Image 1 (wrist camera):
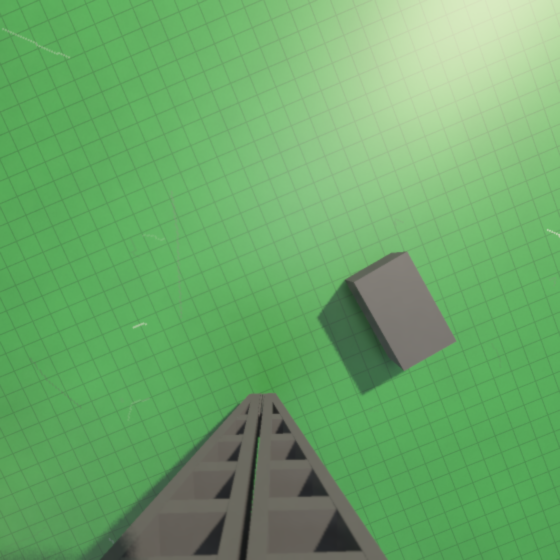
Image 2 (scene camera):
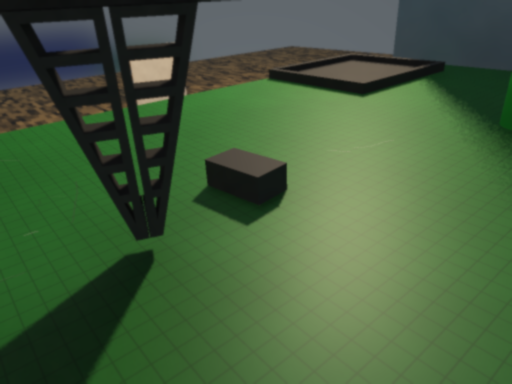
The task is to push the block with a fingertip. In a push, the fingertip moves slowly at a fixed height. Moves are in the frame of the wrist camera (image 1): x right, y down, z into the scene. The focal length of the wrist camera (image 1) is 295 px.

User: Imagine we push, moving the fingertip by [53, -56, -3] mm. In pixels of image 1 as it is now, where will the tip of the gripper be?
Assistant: [395, 266]

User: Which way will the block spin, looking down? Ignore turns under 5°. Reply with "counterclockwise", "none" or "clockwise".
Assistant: clockwise

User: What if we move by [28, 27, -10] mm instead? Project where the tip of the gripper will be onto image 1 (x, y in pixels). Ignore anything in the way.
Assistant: [336, 488]

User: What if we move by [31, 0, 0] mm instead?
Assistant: [340, 404]

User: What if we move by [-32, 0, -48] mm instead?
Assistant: [117, 487]

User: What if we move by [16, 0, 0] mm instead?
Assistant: [303, 404]
